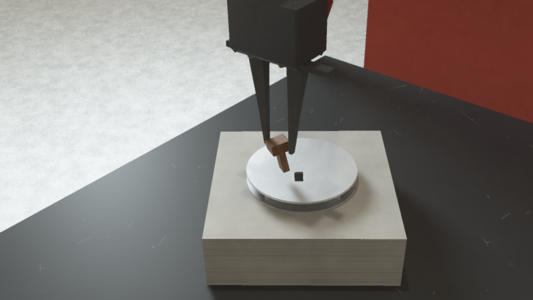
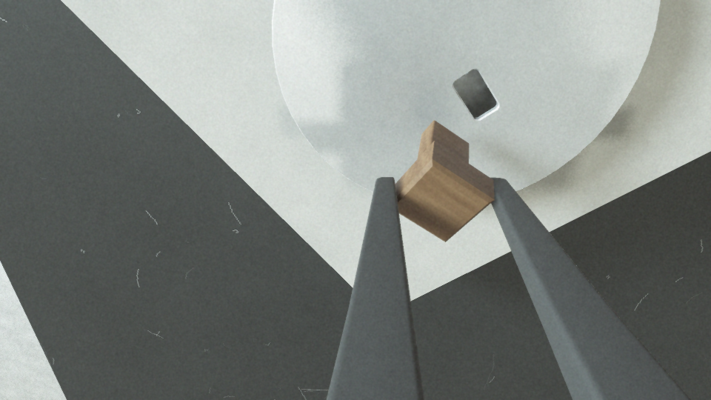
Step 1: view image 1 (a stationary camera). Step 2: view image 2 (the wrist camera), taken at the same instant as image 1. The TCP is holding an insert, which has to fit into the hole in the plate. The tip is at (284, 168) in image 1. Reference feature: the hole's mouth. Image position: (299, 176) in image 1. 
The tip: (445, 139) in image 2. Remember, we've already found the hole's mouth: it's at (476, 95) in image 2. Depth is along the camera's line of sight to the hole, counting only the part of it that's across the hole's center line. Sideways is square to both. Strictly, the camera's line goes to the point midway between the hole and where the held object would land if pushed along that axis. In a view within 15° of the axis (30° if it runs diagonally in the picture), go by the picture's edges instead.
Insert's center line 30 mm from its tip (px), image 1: (277, 142)
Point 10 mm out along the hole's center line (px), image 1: (299, 168)
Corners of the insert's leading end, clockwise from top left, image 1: (279, 166), (285, 164), (290, 170), (283, 173)
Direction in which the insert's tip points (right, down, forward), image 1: [0.23, 0.84, 0.50]
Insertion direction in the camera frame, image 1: [0.02, 0.83, 0.55]
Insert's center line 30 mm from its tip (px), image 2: (439, 199)
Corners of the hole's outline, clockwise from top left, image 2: (452, 84), (476, 67), (499, 106), (476, 121)
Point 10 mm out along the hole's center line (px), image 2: (483, 107)
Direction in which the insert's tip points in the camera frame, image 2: [0.20, -0.61, 0.76]
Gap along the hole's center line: 10.8 mm
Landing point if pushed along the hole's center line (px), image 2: (440, 124)
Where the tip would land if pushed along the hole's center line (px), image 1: (284, 177)

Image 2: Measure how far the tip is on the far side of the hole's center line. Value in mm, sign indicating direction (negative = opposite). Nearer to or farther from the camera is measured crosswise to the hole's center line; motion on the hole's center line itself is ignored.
3.6

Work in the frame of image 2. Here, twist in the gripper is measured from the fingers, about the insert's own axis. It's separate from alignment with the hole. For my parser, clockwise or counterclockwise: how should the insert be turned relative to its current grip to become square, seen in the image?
counterclockwise

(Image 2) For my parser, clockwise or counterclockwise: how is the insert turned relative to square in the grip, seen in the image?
clockwise

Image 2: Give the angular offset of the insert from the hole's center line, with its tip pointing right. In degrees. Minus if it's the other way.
12.3

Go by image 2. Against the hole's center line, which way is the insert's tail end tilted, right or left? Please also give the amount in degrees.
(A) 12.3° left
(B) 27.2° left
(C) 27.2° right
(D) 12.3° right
A

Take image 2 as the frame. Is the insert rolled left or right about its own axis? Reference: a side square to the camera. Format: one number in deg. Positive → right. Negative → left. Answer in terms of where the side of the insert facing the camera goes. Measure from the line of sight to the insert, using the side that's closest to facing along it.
33.7

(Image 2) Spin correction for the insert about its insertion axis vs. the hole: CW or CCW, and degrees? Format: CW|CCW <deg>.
CW 21.6

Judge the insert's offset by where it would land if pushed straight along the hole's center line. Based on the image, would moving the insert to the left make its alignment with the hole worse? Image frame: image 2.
Yes

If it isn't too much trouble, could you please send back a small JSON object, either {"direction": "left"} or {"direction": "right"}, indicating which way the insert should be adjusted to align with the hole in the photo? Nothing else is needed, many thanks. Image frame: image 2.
{"direction": "right"}

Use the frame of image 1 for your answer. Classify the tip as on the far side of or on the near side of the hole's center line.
Near side

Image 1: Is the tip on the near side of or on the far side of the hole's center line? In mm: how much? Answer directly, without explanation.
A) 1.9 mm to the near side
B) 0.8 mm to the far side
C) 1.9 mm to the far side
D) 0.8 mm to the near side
A
